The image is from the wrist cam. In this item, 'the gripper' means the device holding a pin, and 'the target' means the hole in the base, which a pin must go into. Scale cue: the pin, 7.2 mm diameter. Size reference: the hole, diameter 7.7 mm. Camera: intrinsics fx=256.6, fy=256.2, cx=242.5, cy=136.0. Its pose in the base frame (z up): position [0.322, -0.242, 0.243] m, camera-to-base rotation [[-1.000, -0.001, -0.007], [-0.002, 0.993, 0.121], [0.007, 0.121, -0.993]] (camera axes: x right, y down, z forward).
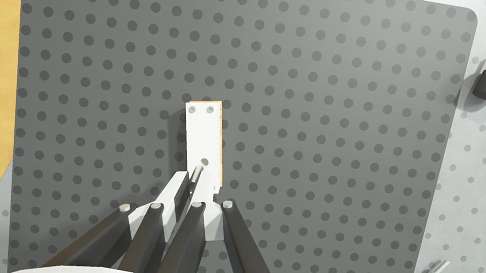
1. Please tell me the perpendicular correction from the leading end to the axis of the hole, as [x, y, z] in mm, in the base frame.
[0.0, 0.7, 0.0]
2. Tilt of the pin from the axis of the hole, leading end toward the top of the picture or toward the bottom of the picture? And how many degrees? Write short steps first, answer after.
Leading end at (199, 169)
30 mm back along its center line: (192, 186)
If it were straight, that would be at (191, 180)
The difference has a component of 5.9 px toward the bottom of the picture
At about 1.51 px/mm, that's 5.9 / 1.51 = 3.9 mm
Its tail end leans asin(3.9 / 30) = 7° that way, so its leading end points toward the top of the picture
So: Up, 7°
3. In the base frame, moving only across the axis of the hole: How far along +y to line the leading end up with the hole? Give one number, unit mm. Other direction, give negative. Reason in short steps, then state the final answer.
Move right ≈ 0.0 mm, along [-1.00, 0.00, 0.00]
Move toward the bottom of the picture ≈ 0.7 mm, along [0.00, 1.00, 0.00]
y: 0.0 × 0.0 + 0.7 × 1.0 = 0.7 mm
So: 0.7
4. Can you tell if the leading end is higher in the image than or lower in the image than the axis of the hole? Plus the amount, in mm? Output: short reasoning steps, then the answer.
Leading end at (199, 169), hole at (204, 162)
Gap along the axis ≈ 26.2 mm
Pushed straight in, it lands at (204, 161)
Its miss has a component of 0.8 px toward the top of the picture
Scale that way ≈ 1.14 px/mm
Offset = 0.8 / 1.14 = 0.7 mm
So: Higher, 0.7 mm
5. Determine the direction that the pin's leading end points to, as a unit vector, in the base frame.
[0.01, -0.13, -0.99]
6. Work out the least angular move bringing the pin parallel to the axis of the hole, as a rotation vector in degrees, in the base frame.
[8, 1, 0]
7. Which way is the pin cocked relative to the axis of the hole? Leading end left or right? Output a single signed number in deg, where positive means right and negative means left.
-1
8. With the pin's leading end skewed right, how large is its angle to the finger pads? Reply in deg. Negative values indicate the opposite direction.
0
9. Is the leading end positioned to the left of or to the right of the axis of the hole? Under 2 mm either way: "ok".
ok
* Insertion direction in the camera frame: [-0.01, -0.12, 0.99]
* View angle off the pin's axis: 23°
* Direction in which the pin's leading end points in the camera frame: [-0.02, -0.25, 0.97]
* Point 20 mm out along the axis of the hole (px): (200, 168)
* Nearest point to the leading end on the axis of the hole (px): (199, 170)
